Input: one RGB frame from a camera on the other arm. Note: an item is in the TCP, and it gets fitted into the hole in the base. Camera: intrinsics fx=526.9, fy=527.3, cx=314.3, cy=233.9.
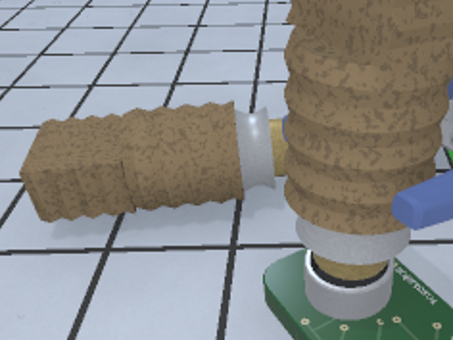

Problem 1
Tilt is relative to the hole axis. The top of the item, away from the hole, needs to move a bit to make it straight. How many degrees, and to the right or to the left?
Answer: 2° to the left

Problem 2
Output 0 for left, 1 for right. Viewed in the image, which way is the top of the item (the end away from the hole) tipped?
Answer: 1

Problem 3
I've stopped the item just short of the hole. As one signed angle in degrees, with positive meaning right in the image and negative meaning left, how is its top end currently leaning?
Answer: 2°

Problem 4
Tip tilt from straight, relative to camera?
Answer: 4° toward the camera.
